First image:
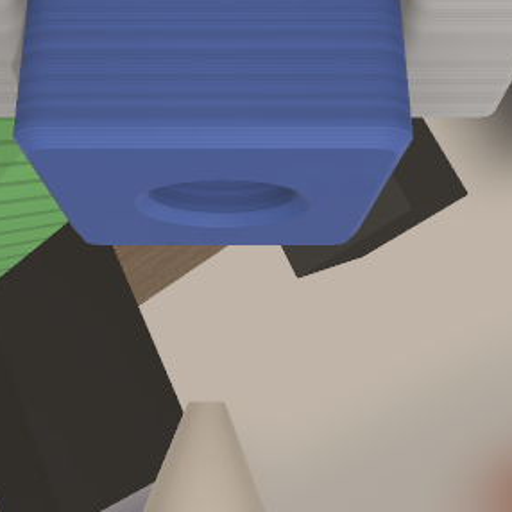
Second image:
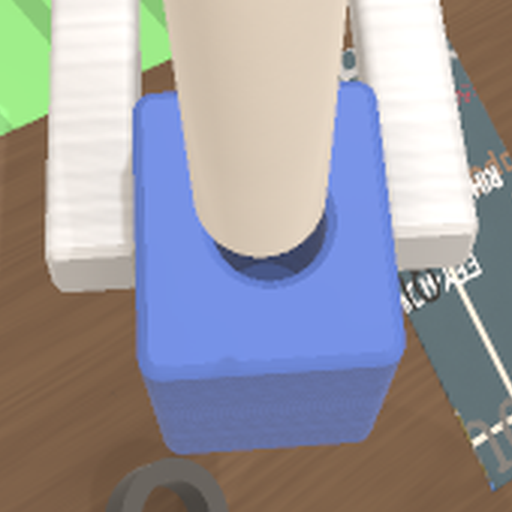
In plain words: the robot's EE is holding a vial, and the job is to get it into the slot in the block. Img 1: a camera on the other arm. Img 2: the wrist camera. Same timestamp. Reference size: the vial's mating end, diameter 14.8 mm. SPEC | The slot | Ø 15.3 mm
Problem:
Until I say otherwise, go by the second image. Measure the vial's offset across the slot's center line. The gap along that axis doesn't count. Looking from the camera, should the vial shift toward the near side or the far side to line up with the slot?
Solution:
Far side

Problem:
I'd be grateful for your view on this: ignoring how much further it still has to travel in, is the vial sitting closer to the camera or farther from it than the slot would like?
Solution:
closer

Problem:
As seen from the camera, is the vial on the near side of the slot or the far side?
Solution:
near

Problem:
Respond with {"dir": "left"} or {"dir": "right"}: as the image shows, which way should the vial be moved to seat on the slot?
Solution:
{"dir": "right"}

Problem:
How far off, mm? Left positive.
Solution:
1.1 mm
